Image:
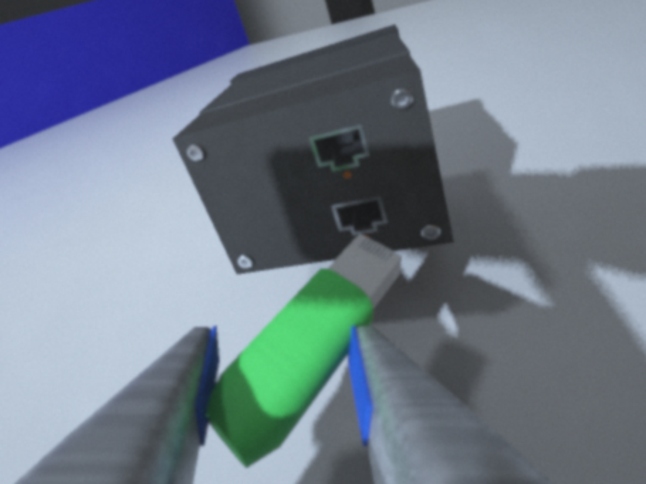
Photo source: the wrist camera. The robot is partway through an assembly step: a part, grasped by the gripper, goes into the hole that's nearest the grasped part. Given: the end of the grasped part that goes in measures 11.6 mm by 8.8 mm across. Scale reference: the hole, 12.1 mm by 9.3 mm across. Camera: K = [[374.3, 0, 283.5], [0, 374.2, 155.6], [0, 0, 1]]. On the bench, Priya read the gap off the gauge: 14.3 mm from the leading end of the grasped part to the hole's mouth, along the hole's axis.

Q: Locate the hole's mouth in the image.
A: (359, 214)

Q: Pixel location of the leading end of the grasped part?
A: (379, 252)

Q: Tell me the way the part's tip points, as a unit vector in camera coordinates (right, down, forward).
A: [0.67, -0.48, 0.57]

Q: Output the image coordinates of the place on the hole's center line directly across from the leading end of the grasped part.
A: (360, 246)

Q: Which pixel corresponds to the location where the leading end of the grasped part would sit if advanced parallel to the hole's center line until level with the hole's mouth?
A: (376, 219)

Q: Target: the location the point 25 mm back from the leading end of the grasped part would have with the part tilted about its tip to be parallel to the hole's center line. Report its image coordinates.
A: (388, 338)

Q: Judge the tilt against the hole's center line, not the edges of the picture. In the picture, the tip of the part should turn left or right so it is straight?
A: left

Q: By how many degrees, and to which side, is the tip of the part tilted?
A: 34° to the right

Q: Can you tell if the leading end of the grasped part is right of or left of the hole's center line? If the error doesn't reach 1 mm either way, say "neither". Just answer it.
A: Right

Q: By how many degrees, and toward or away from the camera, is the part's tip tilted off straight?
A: 7 degrees, toward the camera.

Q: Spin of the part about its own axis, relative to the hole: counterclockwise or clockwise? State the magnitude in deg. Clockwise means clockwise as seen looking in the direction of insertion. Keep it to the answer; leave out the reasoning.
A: 18° clockwise

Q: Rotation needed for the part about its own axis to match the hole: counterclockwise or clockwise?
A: Counterclockwise

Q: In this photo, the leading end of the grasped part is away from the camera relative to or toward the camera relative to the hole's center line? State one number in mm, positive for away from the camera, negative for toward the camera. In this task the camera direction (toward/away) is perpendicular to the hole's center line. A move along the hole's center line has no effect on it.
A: +2.0

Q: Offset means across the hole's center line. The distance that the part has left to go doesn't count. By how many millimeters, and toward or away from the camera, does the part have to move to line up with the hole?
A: 2.0 mm toward the camera.
